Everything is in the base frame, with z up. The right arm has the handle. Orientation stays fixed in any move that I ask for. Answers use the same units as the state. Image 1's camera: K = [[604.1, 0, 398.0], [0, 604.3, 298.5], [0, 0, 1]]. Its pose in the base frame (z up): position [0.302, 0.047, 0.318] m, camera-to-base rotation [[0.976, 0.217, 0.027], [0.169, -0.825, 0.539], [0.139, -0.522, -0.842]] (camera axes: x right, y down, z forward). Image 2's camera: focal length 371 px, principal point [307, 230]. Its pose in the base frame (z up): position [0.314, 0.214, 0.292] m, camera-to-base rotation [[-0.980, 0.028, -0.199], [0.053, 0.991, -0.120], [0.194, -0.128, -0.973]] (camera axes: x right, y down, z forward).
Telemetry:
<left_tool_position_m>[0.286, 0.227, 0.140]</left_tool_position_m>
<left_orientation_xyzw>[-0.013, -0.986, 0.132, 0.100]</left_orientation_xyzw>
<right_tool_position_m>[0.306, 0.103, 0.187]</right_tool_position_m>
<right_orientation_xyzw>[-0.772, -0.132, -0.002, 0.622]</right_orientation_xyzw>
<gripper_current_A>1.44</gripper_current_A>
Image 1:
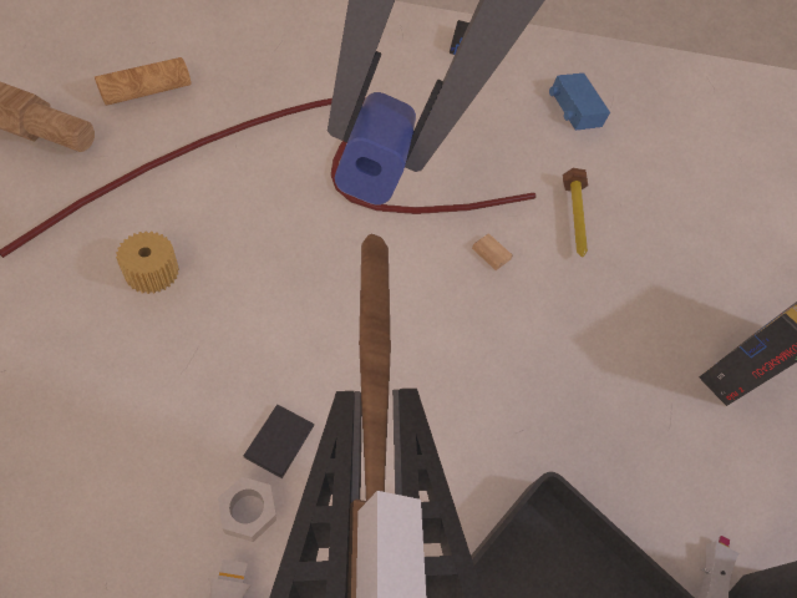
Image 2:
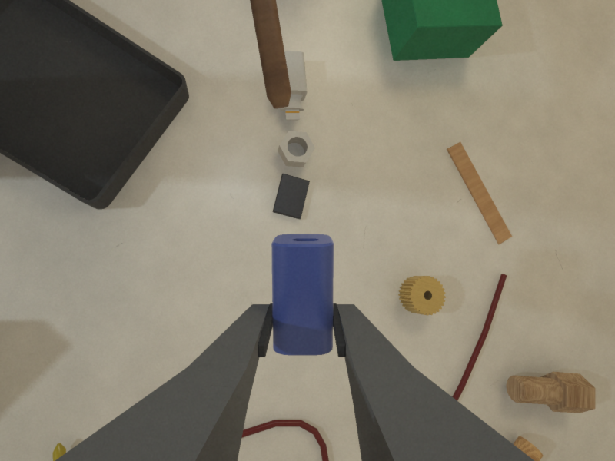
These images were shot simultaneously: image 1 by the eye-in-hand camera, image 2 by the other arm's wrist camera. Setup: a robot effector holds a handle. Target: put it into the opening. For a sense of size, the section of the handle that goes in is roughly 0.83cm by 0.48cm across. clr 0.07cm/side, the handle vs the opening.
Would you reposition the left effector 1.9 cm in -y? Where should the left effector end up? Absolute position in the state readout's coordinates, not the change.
[0.286, 0.208, 0.140]
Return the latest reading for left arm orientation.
[-0.013, -0.986, 0.132, 0.100]
